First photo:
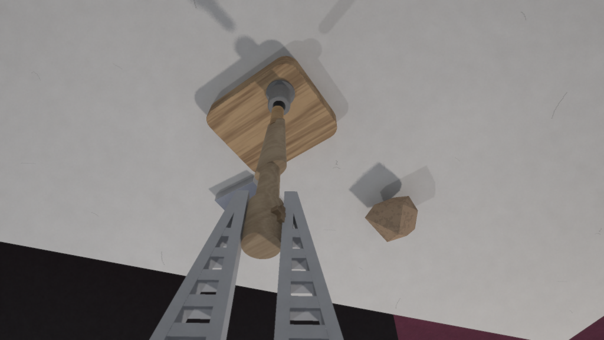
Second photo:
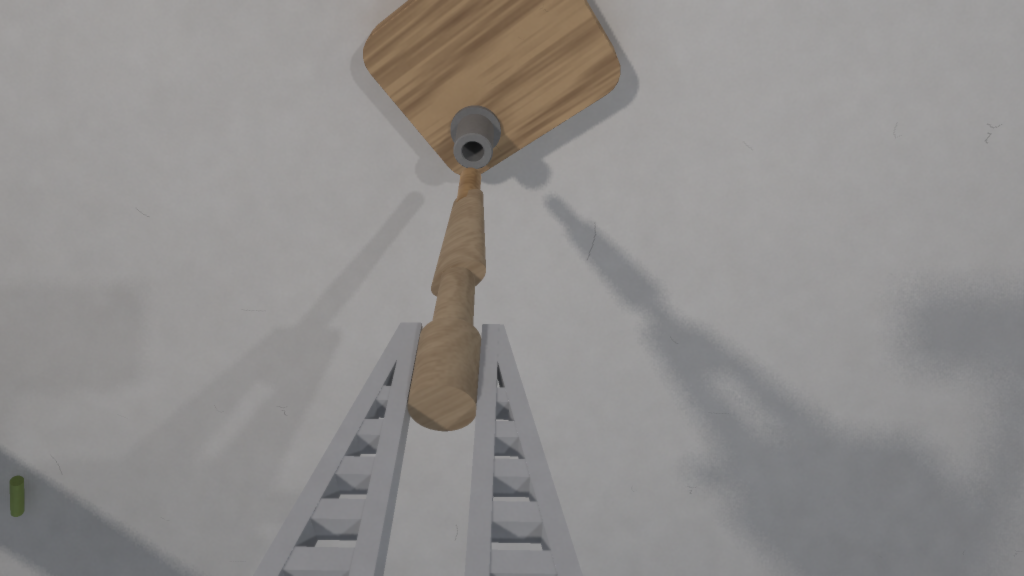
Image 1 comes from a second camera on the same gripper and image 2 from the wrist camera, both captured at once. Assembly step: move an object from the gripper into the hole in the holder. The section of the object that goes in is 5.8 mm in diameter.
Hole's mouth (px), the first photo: (278, 106)
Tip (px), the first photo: (277, 110)
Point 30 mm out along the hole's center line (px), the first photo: (274, 139)
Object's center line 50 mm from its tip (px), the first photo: (269, 176)
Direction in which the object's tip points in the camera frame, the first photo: [0.01, -0.61, 0.79]
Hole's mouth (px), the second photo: (473, 152)
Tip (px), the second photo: (470, 176)
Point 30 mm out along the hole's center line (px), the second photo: (466, 207)
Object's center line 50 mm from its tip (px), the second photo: (456, 289)
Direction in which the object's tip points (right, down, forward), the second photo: [0.01, -0.62, 0.78]
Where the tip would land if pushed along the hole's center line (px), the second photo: (472, 160)
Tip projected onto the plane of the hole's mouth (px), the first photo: (279, 101)
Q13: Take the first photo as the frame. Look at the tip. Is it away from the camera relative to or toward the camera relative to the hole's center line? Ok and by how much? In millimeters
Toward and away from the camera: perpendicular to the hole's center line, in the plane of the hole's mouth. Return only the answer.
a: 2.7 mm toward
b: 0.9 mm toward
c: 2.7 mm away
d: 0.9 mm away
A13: a
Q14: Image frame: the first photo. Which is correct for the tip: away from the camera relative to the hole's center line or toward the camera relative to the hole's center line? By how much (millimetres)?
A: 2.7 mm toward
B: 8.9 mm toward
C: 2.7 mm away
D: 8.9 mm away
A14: A
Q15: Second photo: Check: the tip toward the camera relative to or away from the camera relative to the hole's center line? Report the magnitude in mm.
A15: Away, 2.7 mm
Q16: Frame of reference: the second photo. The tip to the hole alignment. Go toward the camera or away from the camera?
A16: Toward
